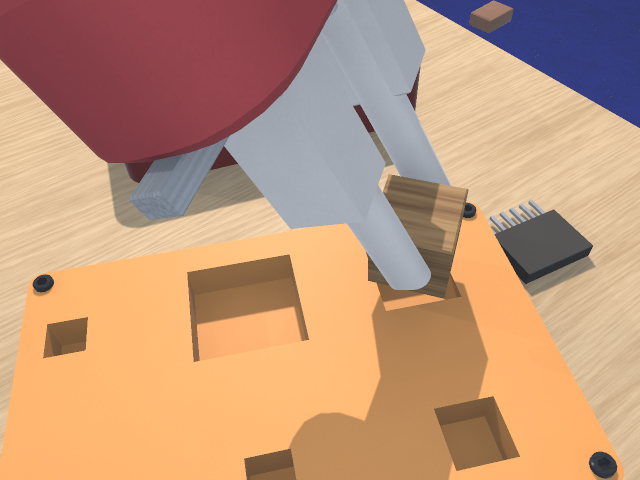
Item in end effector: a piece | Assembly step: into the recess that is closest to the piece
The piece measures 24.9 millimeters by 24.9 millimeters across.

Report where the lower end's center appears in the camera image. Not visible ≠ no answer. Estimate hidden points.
[414, 259]
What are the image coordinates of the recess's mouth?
[411, 273]
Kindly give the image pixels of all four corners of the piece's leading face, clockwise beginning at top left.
[388, 224], [456, 238], [442, 297], [370, 280]
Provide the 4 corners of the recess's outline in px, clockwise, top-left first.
[365, 252], [435, 239], [461, 296], [386, 310]
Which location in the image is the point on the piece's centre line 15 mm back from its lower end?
[417, 233]
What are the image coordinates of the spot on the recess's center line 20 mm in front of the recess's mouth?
[417, 234]
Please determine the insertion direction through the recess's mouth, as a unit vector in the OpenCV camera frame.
[0.03, 0.66, 0.75]
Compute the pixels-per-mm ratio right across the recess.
2.9
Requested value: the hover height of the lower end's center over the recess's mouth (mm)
8.9
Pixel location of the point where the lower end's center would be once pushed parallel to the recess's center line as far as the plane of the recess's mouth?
[411, 276]
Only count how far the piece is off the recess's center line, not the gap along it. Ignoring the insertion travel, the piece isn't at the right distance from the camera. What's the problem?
It's too close to the camera.
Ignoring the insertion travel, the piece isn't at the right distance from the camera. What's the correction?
Move it farther from the camera.
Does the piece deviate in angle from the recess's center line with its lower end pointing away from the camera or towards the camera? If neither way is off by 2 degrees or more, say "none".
away
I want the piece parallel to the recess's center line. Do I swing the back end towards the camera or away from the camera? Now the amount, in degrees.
7 degrees away
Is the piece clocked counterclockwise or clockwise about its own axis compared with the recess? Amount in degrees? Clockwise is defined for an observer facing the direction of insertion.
30 degrees clockwise
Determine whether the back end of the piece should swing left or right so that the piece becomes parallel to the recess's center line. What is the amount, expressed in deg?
1 degree right
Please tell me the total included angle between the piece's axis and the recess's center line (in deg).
7
